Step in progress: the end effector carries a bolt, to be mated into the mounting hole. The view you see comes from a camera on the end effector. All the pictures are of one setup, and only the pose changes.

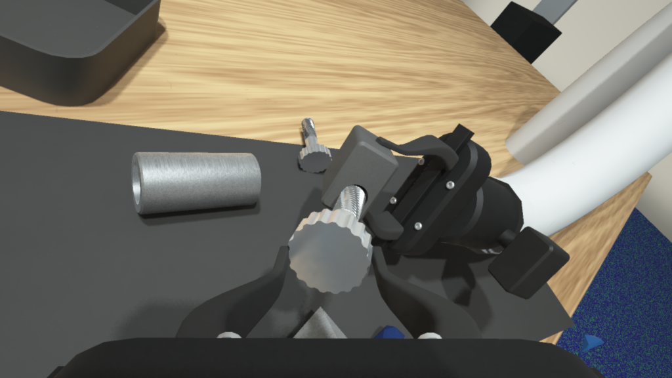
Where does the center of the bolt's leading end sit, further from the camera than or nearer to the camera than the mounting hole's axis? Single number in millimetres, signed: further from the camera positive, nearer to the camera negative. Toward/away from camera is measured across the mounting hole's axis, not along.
-4.3
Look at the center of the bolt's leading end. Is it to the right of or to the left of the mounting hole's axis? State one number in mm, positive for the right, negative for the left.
-0.7
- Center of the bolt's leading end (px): (353, 196)

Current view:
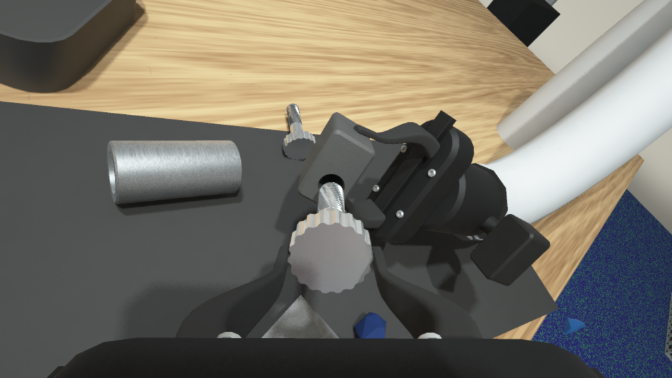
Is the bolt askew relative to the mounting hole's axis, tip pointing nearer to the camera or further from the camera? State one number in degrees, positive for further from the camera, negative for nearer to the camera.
0
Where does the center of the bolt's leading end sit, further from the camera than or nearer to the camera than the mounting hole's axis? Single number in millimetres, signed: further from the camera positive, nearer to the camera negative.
0.0
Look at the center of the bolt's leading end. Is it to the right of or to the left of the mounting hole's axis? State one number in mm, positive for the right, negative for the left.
0.0
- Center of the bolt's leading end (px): (331, 193)

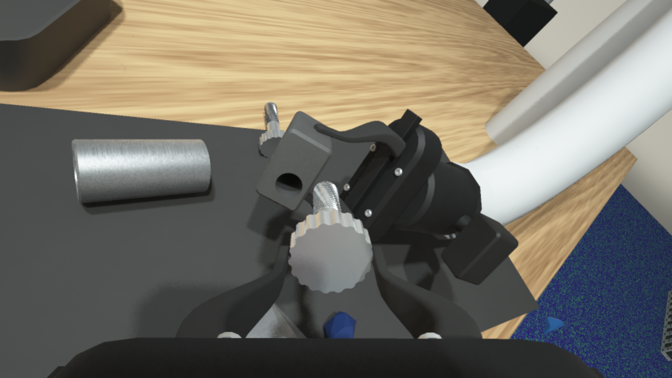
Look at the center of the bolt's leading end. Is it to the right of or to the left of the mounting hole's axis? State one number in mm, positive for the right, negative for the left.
17.8
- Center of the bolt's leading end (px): (325, 192)

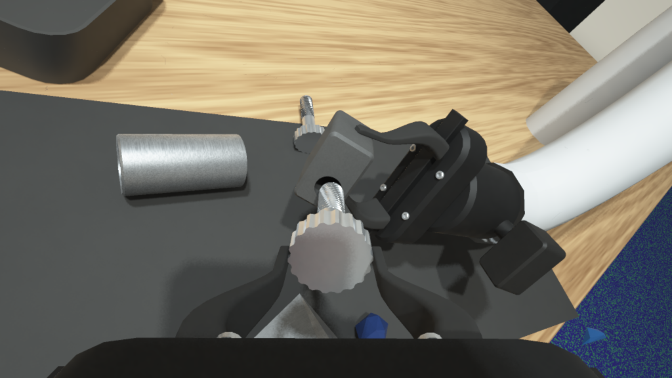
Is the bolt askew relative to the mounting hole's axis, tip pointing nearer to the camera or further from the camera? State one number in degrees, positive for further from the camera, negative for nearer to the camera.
3
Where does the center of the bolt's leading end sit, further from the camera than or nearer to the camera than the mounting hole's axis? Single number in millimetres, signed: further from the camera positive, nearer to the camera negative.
0.4
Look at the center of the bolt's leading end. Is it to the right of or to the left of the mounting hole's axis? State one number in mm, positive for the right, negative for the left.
1.9
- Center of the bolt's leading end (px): (331, 193)

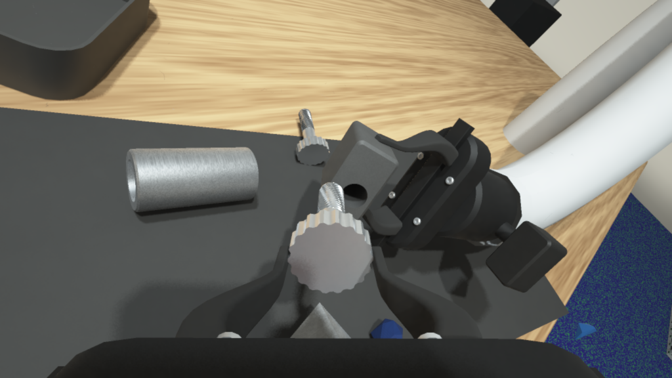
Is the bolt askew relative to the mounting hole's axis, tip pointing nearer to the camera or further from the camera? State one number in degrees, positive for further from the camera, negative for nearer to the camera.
0
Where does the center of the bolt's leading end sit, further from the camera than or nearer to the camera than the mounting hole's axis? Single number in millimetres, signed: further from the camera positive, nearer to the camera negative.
-5.3
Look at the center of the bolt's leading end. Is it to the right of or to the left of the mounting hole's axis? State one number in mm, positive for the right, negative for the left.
-11.0
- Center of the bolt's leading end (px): (331, 193)

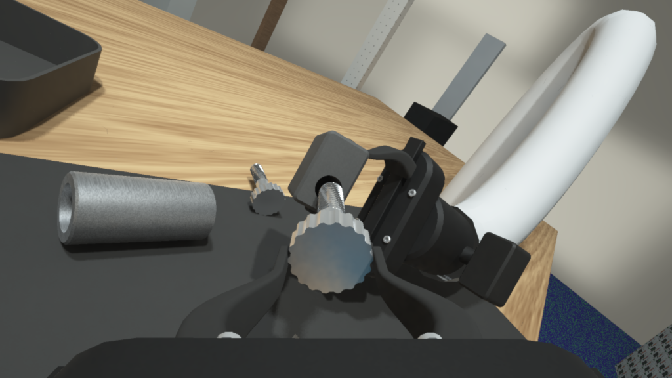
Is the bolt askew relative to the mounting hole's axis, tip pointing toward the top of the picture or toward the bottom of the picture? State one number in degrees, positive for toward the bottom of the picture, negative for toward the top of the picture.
-18
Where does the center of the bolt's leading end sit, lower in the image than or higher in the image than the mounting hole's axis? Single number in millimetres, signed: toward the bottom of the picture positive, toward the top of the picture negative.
1.7
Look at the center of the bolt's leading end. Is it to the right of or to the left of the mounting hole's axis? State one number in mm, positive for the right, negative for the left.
0.6
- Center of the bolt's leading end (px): (331, 193)

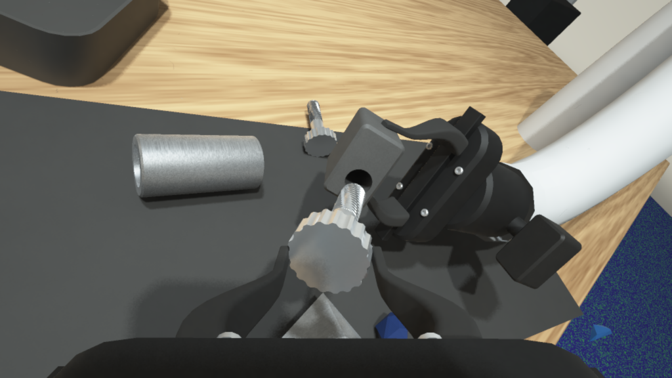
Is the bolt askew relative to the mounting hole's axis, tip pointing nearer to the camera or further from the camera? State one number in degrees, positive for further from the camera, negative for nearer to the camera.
1
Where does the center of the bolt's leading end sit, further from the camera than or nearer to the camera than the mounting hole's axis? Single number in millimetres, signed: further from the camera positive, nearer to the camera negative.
3.3
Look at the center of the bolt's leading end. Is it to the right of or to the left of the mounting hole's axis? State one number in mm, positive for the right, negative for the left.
-2.7
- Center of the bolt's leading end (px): (353, 194)

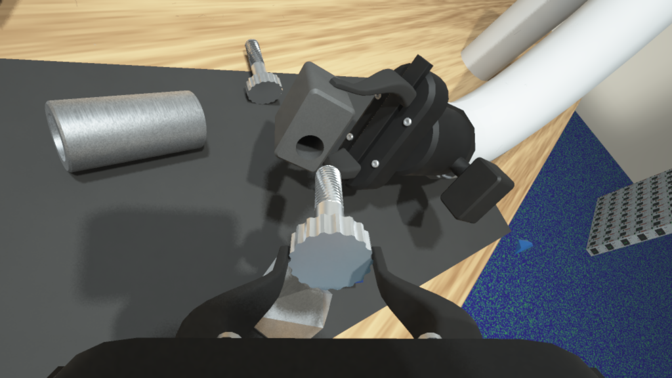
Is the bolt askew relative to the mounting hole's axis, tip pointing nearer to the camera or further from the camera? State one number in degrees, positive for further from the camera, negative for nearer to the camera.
1
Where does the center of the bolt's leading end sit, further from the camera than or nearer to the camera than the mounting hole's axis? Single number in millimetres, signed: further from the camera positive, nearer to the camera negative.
8.5
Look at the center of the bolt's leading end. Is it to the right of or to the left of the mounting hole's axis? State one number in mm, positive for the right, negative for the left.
6.1
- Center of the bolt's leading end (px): (327, 175)
